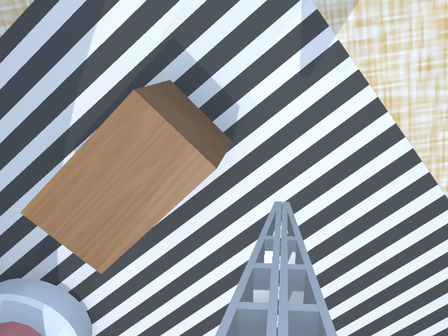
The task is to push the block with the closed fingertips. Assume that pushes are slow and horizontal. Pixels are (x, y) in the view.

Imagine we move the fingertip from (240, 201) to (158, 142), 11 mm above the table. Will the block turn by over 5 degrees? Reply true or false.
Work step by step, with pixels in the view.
In the view, it goes mostly left.
The center of mass is at (136, 173). Projected to the push's height, it's at (146, 165).
The push's line passes above the center of mass.
Pushing left, above the center of mass, turns it counterclockwise.
Answer: true
